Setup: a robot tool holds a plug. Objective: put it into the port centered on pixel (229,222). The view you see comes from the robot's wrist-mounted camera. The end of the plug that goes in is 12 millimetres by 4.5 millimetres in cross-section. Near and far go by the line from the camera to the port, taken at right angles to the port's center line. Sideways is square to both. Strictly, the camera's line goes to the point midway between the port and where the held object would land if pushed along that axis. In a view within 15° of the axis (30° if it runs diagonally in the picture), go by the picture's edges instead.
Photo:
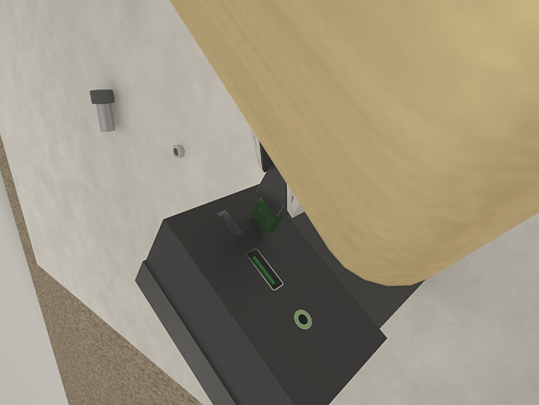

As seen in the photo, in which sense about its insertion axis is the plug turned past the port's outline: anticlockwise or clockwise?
clockwise
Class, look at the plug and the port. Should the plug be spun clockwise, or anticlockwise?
anticlockwise
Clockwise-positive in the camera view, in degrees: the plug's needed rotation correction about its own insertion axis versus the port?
-9°
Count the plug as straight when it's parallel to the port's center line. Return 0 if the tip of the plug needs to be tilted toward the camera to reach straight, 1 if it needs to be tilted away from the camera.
1
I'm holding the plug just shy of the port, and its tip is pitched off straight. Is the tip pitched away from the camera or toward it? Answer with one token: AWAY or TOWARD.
TOWARD
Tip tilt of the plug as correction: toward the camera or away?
As correction, the tip should be tilted 11° away from the camera.
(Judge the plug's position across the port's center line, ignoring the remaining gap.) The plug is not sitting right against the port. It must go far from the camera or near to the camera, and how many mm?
Near to the camera, by 8 mm.
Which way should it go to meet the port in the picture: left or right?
Left
